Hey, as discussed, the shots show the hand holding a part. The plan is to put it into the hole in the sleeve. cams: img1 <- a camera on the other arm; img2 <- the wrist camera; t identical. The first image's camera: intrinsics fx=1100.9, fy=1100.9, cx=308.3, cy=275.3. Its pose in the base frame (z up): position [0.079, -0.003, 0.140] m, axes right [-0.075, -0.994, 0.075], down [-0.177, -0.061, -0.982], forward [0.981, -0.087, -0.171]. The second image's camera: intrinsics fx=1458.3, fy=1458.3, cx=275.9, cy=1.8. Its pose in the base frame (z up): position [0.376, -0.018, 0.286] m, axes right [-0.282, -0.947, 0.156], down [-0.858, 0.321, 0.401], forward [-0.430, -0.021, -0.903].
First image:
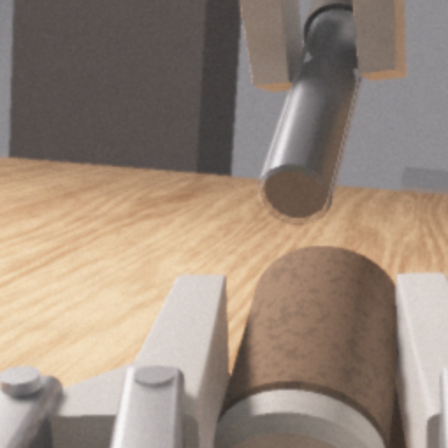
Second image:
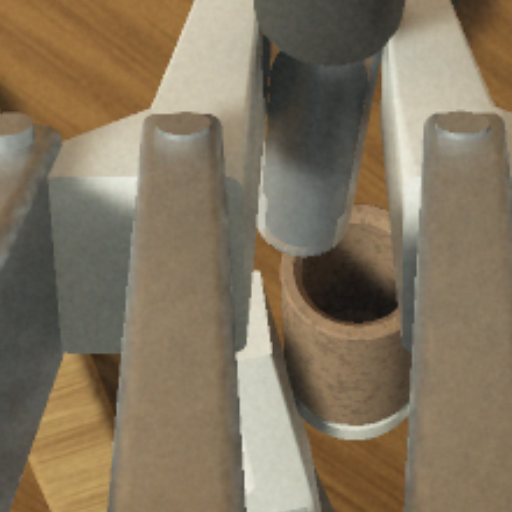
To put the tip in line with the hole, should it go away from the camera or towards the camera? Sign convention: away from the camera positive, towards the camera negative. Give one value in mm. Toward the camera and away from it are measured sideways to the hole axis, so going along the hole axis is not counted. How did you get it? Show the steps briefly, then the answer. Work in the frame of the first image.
The first image: tip at (293, 198), hole at (328, 306)
The second image: tip at (302, 214), hole at (357, 268)
Let g be the gap along the axis, d the offset away from the first image's camera, and s the offset to the right in the first image
s ≈ -9.4 mm
In the first image it looks 17.0 mm out along the axis: 0.61 g - 0.79 d - 0.04 s = 17.0
In the second image it looks 6.8 mm out along the axis: 0.48 g + 0.8 d + 0.36 s = 6.8
Solving: g = 24.6 mm, d = -2.0 mm
Answer: 2.0
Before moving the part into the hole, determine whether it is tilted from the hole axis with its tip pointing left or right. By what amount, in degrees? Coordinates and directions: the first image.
Left, 1°
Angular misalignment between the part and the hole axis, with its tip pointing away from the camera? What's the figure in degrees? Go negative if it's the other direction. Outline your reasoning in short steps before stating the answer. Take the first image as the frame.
Tip at (293, 198)
50 mm back along its center line: (337, 46)
If it were straight, that would be at (328, 72)
The difference has a component of 28.6 px towards the camera
At about 4.47 px/mm, that's 28.6 / 4.47 = 6.4 mm
Its back end leans asin(6.4 / 50) = 7° that way, so its tip points away from the camera
Answer: 7
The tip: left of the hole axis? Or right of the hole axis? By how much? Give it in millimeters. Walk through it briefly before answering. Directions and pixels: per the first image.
Tip at (293, 198), hole at (328, 306)
Gap along the axis ≈ 24.4 mm
Pushed straight in, it lands at (271, 281)
Its miss has a component of 61.0 px left
Scale that way ≈ 6.49 px/mm
Offset = 61.0 / 6.49 = 9.4 mm
Answer: Left, 9.4 mm
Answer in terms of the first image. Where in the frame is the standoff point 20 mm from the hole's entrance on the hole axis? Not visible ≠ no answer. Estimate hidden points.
(342, 234)
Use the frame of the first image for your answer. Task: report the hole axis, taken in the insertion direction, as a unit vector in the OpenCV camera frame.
[-0.13, 0.58, -0.80]
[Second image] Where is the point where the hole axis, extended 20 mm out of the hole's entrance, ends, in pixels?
(360, 197)
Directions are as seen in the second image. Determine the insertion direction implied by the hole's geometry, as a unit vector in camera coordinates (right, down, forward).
[0.02, 0.63, 0.77]
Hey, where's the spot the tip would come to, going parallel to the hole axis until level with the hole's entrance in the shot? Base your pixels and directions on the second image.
(303, 300)
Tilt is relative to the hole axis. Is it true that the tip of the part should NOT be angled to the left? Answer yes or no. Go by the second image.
yes
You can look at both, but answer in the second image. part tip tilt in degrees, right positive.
-4
